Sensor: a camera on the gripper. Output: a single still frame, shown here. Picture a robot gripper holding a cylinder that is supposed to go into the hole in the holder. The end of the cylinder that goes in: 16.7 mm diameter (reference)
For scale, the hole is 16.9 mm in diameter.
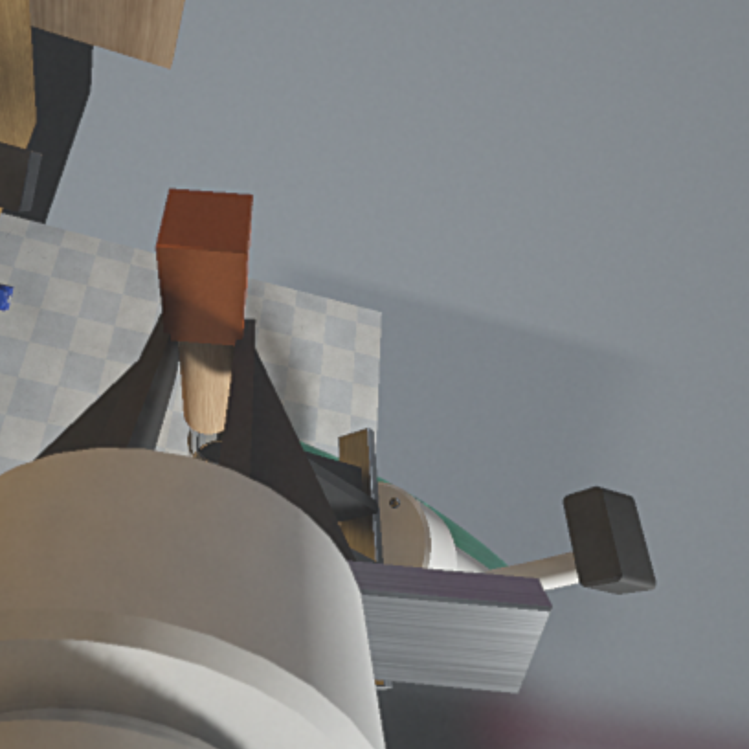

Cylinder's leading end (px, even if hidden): [208, 413]

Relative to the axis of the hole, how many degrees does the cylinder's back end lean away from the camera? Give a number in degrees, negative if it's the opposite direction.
0
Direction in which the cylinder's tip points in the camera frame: [-0.03, 0.62, 0.78]

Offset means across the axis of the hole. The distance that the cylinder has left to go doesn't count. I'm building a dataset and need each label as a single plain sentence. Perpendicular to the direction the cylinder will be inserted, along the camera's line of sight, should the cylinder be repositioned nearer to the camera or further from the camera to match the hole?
It should be repositioned nearer to the camera.

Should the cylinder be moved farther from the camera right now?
No
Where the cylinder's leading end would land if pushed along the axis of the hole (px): [208, 429]
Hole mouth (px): [221, 439]
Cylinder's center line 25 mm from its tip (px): [208, 370]

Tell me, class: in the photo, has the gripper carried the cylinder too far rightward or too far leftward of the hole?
It has carried it too far leftward.
